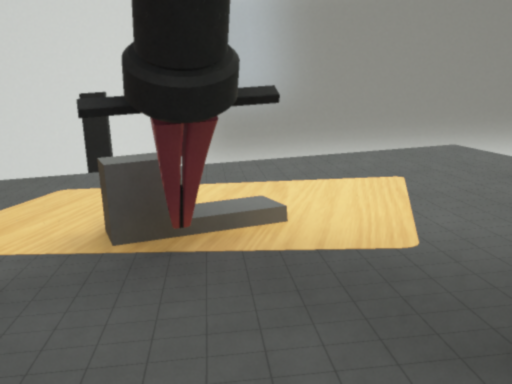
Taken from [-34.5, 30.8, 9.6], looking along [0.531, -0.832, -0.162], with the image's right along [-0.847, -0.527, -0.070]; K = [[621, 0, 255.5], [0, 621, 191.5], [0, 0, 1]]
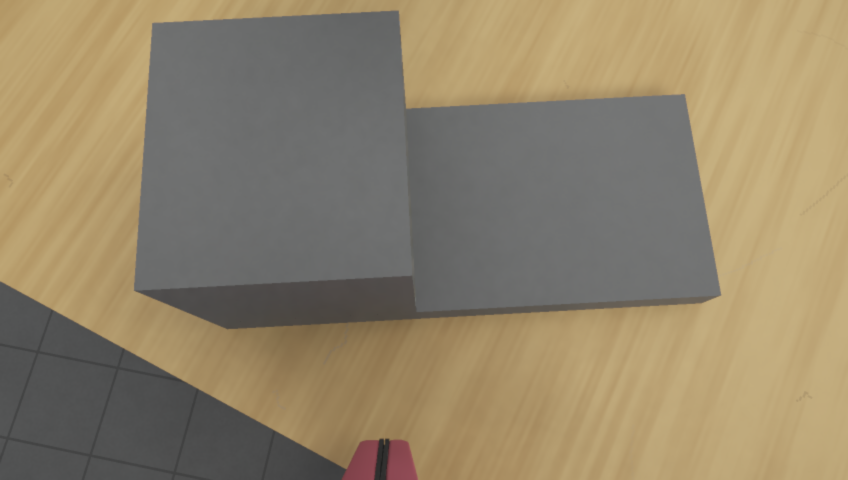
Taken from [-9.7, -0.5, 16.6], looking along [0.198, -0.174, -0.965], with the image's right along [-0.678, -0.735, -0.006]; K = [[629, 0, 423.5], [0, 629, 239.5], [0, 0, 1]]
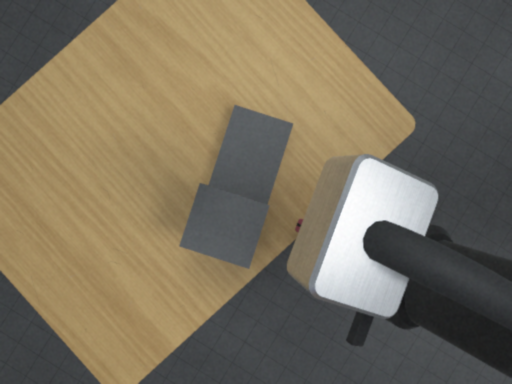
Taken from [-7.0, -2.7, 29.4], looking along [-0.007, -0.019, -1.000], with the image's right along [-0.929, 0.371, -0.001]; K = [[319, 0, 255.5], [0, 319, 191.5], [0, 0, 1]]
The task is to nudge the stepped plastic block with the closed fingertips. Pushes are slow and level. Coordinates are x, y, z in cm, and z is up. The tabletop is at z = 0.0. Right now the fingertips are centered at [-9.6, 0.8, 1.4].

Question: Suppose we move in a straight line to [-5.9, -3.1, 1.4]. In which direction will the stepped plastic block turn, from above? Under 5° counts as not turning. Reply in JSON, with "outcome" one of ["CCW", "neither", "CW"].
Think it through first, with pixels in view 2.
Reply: The push goes from [384, 447] to [403, 222].
In view 2, it goes mostly up.
The center of mass is at [369, 194]. Projected to the push's height, it's at [372, 204].
The push's line passes right of the center of mass.
Pushing up, right of the center of mass, turns it counterclockwise.
Answer: {"outcome": "CCW"}
